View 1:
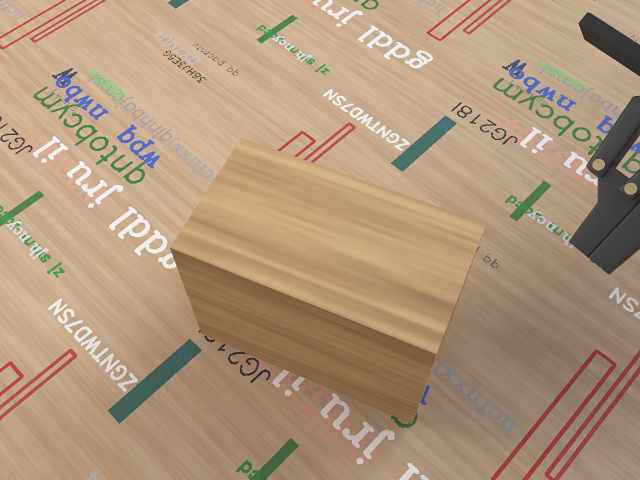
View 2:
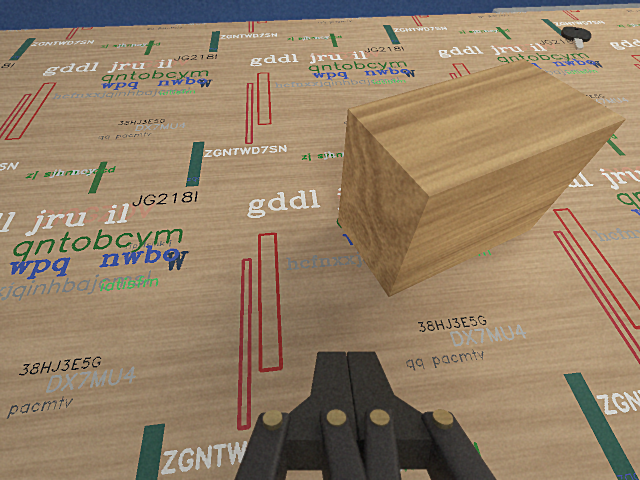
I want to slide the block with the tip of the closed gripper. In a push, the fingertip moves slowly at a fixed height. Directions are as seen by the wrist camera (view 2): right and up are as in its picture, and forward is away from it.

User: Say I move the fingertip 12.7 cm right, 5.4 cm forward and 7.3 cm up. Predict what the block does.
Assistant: It slides along with almost no turn.

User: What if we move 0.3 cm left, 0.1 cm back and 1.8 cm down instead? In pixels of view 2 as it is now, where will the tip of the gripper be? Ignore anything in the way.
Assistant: [336, 419]

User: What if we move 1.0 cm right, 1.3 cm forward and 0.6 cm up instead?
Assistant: [371, 335]

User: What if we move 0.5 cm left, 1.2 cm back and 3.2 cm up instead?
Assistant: [332, 267]

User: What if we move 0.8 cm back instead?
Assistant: [348, 373]
